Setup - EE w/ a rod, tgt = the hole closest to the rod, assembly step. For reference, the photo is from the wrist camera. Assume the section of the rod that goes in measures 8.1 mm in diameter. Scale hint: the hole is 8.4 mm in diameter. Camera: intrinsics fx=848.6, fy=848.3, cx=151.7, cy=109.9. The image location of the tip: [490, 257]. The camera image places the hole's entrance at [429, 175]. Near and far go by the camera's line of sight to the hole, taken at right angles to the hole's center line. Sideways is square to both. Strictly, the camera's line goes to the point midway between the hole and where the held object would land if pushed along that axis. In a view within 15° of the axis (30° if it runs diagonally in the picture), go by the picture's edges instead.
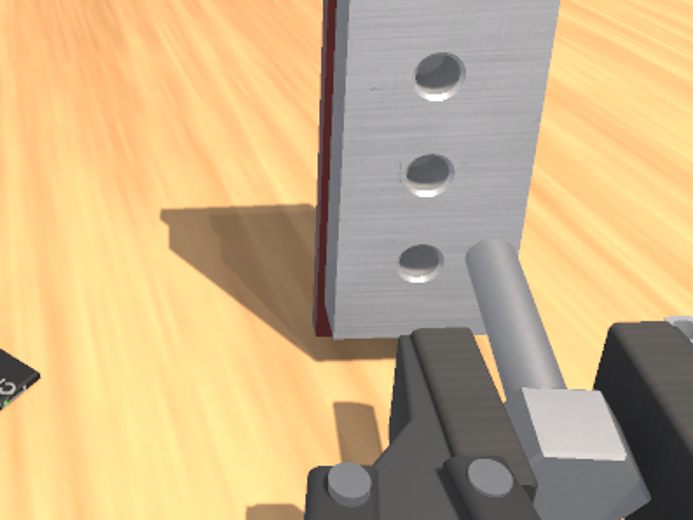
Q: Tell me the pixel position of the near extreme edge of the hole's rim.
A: [420, 160]
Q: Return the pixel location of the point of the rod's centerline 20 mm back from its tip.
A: [521, 350]
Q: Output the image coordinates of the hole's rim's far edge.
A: [437, 190]
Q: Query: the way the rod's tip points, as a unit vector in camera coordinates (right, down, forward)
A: [0.10, -0.54, 0.83]
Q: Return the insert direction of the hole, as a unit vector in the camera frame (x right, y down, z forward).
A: [0.02, -0.45, 0.89]
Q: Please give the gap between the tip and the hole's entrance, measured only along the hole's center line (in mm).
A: 31
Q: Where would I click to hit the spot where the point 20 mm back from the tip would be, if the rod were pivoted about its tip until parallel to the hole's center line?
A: [536, 340]
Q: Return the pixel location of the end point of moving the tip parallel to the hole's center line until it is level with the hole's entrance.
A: [438, 163]
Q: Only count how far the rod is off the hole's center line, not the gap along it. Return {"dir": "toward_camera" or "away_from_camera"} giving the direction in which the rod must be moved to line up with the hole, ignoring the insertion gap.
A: {"dir": "away_from_camera"}
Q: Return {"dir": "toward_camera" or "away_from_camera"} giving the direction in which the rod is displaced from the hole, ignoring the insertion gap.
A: {"dir": "toward_camera"}
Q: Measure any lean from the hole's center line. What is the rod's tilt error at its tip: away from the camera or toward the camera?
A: The tip is off by 3° toward the camera.
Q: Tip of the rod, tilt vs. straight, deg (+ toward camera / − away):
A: 3°
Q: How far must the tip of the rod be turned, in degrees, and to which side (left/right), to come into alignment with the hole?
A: 7 degrees, left
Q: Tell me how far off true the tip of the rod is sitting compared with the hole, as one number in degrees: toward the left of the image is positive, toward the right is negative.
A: -7°
